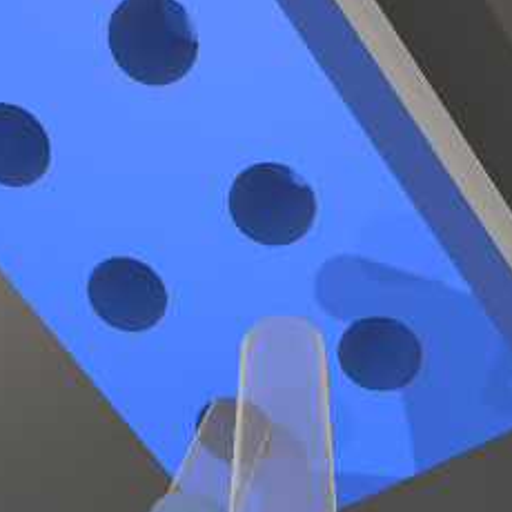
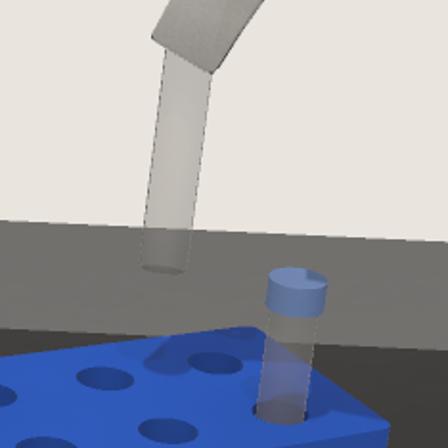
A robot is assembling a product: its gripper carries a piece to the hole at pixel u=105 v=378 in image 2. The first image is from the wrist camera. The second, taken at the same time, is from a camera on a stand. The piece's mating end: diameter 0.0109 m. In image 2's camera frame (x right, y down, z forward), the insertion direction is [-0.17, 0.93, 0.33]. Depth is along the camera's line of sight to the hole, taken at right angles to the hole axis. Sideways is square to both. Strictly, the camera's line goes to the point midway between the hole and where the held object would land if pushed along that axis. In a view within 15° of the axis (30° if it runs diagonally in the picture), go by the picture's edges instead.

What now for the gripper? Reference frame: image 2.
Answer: Swing the piece's rear end 11° towards the camera, pivoting on its tip. Shift the piece 10 mm left and 6 mm towards the camera. Then push it straight in.
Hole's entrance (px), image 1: [271, 205]
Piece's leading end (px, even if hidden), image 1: [282, 348]
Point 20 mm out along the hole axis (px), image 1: [241, 259]
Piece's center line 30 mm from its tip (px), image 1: [282, 483]
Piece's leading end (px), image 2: [162, 269]
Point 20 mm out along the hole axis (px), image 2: [113, 297]
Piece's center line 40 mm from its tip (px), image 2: [184, 95]
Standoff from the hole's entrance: 26 mm
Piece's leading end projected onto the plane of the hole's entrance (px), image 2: [151, 372]
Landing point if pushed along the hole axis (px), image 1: [315, 267]

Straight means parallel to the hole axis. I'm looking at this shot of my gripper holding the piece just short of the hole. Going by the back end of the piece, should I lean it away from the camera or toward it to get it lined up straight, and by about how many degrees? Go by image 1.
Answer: Away from the camera, 4°

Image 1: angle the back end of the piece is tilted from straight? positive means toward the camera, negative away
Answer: +4°

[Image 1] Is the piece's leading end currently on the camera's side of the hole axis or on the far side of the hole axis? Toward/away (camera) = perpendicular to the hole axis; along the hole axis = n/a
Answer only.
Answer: Far side

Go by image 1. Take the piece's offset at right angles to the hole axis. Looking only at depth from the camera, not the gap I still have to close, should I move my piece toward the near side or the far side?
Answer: Toward the near side.
